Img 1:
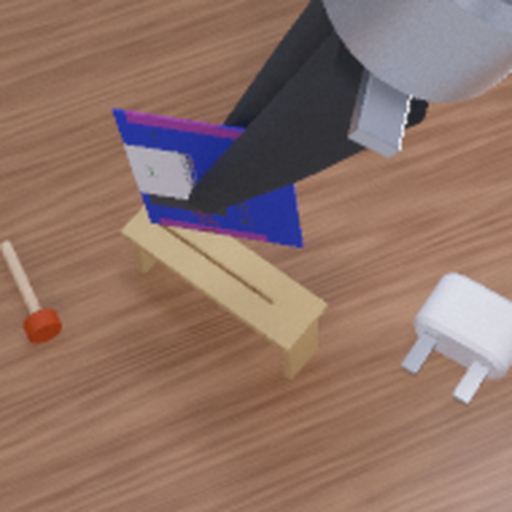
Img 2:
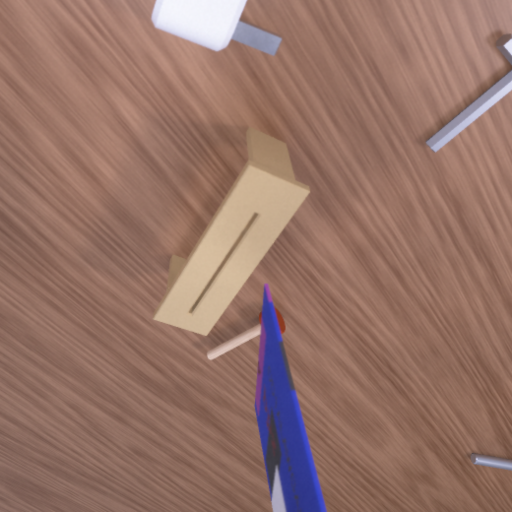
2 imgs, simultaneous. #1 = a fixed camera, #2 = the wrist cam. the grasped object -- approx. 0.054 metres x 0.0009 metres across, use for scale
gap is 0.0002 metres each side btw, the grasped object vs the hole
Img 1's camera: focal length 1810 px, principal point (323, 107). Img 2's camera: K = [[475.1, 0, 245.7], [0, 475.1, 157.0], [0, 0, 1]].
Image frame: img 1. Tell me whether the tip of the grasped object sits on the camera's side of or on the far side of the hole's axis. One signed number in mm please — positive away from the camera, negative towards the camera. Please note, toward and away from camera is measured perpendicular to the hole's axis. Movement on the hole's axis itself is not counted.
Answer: -13.1
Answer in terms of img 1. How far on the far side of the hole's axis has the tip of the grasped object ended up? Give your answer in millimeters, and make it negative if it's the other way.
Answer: -13.1
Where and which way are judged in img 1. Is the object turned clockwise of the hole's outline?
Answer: No.
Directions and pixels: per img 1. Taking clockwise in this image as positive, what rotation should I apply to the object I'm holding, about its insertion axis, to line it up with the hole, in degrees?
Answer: +26°
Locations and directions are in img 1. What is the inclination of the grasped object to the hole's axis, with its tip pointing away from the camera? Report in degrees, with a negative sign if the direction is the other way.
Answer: 5
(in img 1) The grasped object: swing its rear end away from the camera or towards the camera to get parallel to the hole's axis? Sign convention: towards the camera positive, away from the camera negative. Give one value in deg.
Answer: -5
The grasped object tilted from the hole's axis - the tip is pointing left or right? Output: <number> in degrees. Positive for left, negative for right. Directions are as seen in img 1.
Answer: -3
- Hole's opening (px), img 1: (214, 261)
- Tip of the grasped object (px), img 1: (226, 234)
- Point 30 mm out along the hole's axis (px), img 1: (210, 221)
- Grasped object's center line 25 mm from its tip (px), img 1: (219, 205)
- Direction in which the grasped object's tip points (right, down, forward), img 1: [0.05, 0.46, 0.89]
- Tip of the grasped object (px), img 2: (260, 350)
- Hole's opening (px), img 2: (221, 267)
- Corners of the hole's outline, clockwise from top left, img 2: (253, 215), (257, 217), (192, 313), (189, 312)
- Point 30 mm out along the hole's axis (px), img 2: (221, 335)
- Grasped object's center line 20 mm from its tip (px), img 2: (274, 421)
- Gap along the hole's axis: 42.9 mm
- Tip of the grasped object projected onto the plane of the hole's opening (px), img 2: (251, 248)
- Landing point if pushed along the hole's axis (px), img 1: (232, 291)
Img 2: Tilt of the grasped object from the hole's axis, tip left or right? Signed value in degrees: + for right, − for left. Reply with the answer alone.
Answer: -6
